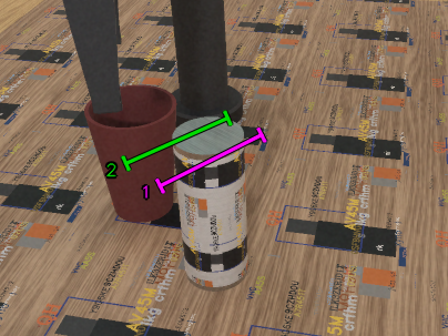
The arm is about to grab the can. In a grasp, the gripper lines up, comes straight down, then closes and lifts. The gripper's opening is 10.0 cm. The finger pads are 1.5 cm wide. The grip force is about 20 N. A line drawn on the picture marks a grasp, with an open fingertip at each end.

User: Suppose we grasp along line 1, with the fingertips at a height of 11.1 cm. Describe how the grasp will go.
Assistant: It's held firmly, and lifts cleanly.
